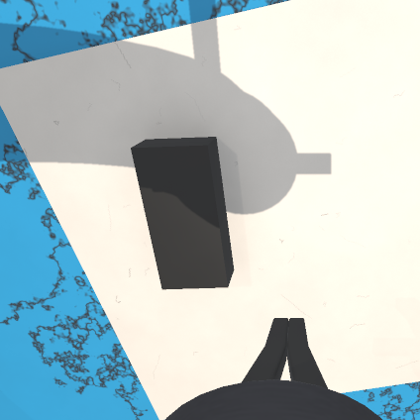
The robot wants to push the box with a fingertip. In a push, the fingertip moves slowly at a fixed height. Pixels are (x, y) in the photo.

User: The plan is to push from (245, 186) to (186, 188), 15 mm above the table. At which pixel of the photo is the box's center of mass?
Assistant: (188, 215)

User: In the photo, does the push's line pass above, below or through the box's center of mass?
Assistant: Above it

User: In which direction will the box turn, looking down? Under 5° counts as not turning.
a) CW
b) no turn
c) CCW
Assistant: c
